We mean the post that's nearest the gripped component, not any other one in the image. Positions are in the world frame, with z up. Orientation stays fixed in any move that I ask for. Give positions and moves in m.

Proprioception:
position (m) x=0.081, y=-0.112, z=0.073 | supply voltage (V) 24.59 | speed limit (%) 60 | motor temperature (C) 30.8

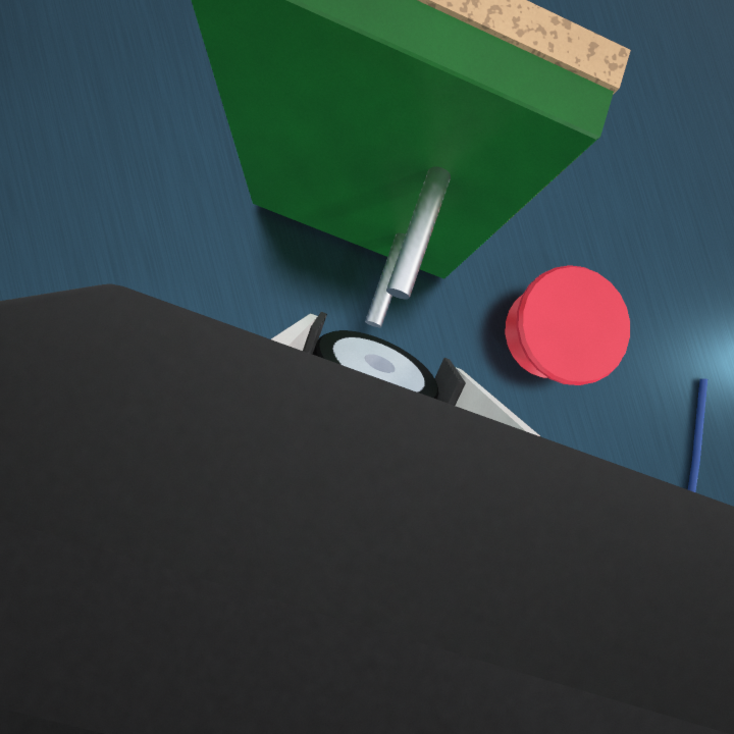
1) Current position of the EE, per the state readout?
x=0.081, y=-0.112, z=0.073
